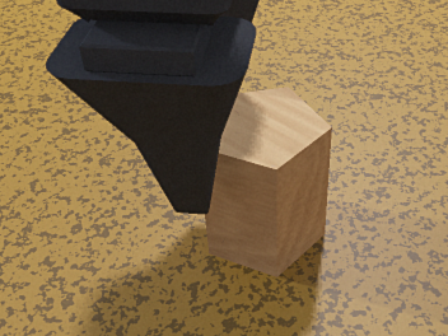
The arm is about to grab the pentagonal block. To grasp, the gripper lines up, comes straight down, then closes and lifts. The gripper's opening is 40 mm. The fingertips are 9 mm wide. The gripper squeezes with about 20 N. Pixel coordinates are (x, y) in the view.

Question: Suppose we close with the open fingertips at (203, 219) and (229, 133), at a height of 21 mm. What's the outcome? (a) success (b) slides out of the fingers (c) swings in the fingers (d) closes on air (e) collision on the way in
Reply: a
